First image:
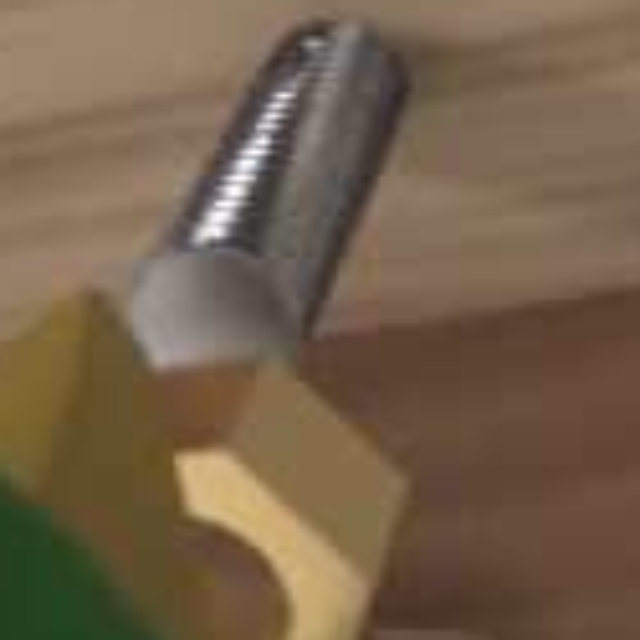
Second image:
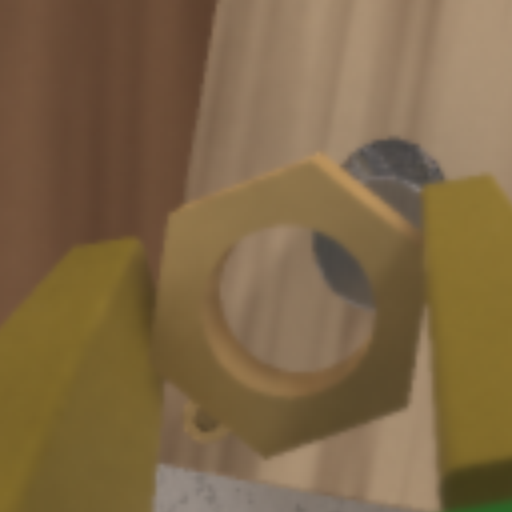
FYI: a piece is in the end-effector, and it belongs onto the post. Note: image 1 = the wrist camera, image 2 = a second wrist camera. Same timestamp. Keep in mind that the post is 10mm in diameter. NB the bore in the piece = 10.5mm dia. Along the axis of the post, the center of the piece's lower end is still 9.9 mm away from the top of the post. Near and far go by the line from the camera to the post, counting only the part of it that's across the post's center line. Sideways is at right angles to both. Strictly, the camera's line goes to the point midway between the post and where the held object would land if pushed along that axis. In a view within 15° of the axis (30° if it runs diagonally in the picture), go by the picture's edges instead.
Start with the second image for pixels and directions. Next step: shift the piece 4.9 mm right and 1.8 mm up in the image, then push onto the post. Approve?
Yes. It's already straight, so go ahead.
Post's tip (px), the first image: (212, 328)
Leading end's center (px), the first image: (235, 497)
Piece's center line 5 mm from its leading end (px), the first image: (207, 557)
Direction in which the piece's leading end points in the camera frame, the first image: [0.26, -0.46, 0.85]
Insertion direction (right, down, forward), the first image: [0.24, -0.44, 0.87]
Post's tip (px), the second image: (380, 244)
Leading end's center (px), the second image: (300, 292)
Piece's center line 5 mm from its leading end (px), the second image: (293, 303)
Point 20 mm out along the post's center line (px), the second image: (370, 292)
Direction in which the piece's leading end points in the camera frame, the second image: [0.06, 0.04, 1.00]
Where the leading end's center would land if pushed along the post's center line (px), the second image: (310, 269)
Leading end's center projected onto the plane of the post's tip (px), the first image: (282, 394)
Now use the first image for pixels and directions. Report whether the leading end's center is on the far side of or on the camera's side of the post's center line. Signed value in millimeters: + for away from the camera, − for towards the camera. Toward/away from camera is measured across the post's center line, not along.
+1.9
